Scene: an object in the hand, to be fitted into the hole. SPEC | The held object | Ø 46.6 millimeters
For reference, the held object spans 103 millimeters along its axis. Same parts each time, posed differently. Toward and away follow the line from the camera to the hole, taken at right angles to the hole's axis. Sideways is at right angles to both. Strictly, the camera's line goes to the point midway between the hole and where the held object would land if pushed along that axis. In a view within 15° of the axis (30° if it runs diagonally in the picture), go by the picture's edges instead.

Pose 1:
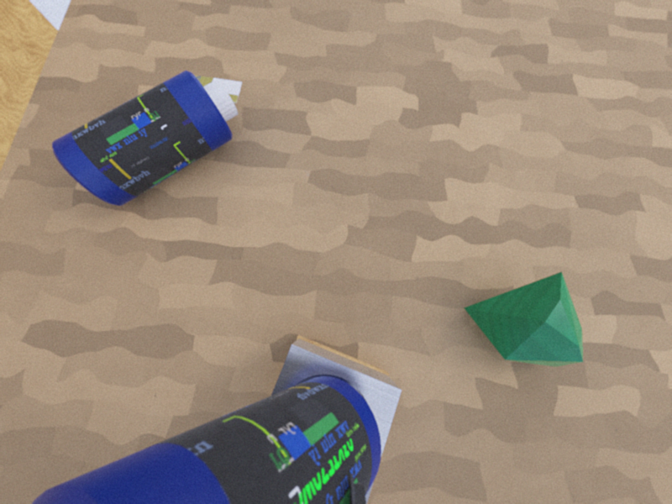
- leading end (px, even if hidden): (330, 433)
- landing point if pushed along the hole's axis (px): (330, 422)
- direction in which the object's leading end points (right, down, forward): [0.43, 0.21, 0.88]

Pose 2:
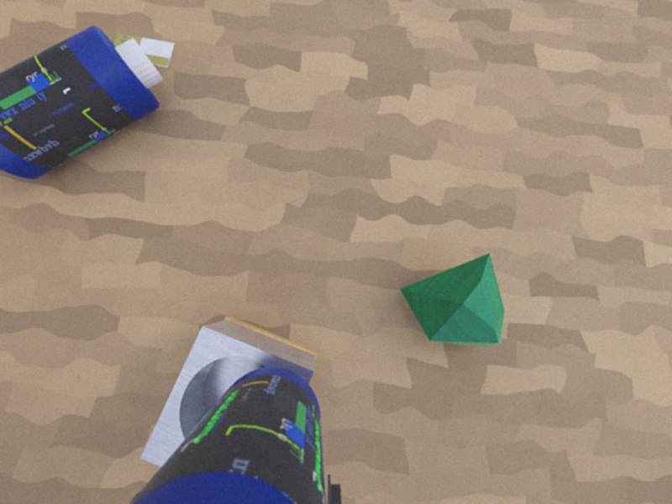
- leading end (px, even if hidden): (269, 419)
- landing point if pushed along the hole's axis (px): (271, 414)
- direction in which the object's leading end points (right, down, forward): [-0.08, 0.14, 0.99]

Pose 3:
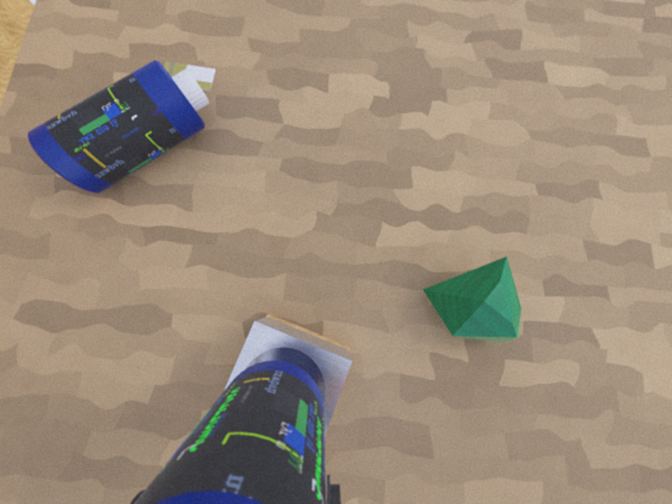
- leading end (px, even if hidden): (273, 411)
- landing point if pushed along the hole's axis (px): (281, 393)
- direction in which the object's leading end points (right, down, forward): [-0.05, 0.06, 1.00]

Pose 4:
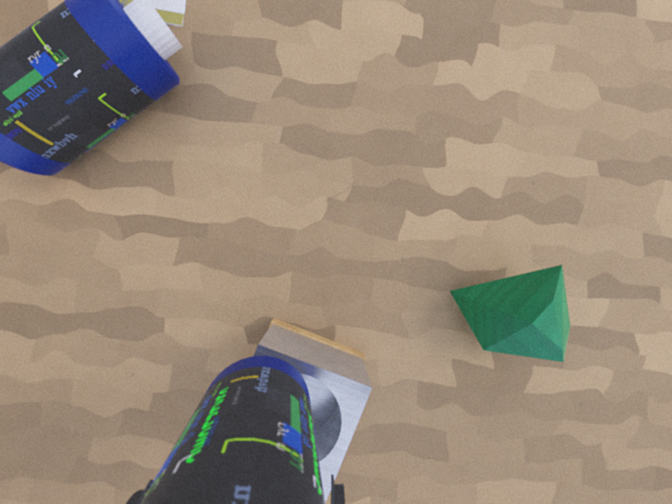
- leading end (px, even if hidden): (258, 405)
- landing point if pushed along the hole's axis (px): (261, 397)
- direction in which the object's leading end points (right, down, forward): [-0.18, 0.00, 0.98]

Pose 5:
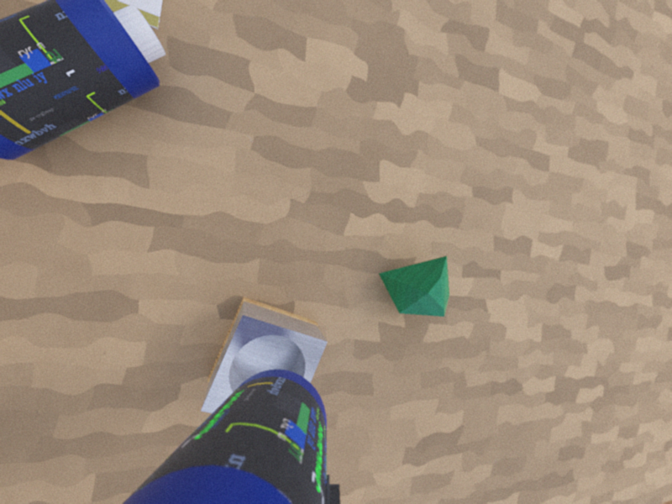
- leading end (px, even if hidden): (275, 422)
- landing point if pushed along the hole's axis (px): (268, 366)
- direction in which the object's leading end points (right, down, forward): [-0.03, 0.17, 0.99]

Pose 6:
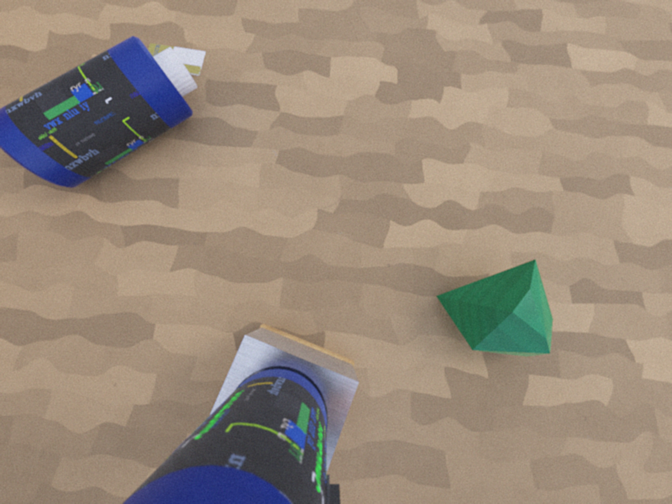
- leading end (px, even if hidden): (275, 422)
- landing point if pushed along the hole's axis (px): (276, 420)
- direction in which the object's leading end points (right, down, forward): [-0.03, 0.17, 0.99]

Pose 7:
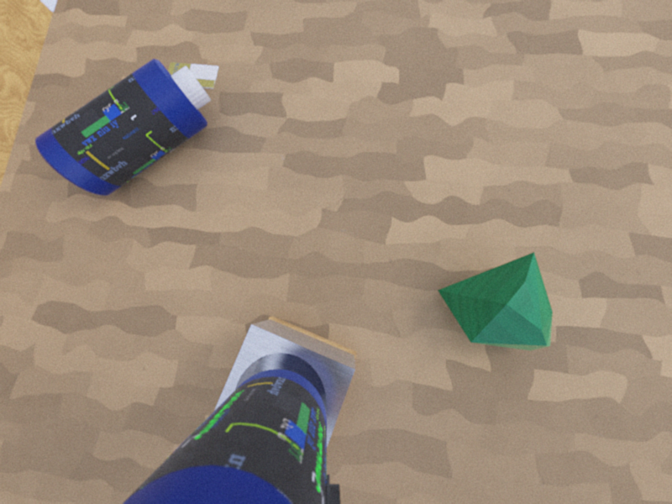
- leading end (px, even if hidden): (275, 422)
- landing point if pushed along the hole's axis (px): (282, 410)
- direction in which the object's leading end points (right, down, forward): [-0.03, 0.17, 0.99]

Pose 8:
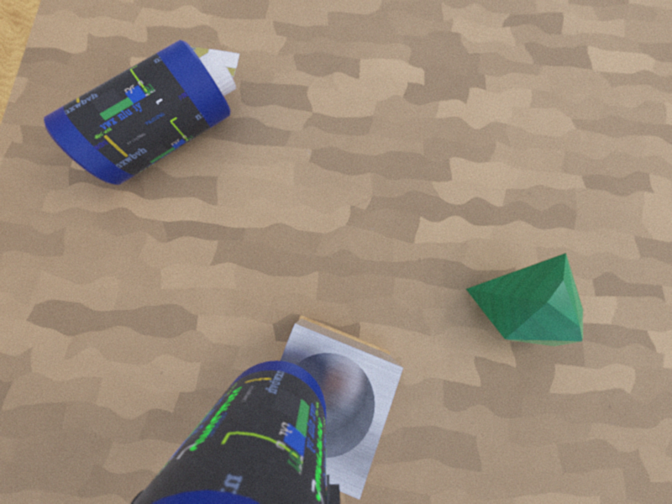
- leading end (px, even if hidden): (275, 411)
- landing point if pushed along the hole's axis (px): (278, 404)
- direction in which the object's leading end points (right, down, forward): [-0.04, 0.07, 1.00]
